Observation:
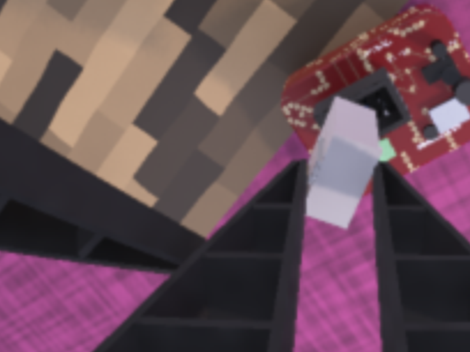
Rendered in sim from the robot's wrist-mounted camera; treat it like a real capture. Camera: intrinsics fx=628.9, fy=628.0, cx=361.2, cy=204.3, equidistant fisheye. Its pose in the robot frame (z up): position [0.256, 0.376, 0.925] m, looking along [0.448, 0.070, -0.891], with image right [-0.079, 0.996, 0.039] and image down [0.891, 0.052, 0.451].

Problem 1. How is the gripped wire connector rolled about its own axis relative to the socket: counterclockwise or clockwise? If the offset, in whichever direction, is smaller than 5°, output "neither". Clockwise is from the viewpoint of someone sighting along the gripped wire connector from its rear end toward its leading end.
counterclockwise
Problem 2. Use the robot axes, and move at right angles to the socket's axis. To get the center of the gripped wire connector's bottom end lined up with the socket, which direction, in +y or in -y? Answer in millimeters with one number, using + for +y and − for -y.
6
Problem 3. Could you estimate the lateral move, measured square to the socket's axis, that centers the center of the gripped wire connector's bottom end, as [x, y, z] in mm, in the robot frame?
[-1.1, 6.1, 0.0]
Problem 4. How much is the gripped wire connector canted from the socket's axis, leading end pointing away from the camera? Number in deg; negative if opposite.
-2
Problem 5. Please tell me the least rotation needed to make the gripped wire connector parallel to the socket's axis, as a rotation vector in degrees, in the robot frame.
[-1, -2, 0]
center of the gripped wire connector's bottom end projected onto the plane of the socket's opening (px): x=340, y=121
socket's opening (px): x=363, y=119
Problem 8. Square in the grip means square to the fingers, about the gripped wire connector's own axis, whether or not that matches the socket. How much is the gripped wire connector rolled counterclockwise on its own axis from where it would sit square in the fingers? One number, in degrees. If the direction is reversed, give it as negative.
-21
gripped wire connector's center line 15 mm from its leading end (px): x=340, y=160
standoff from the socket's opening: 12 mm
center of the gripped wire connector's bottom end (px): x=341, y=136
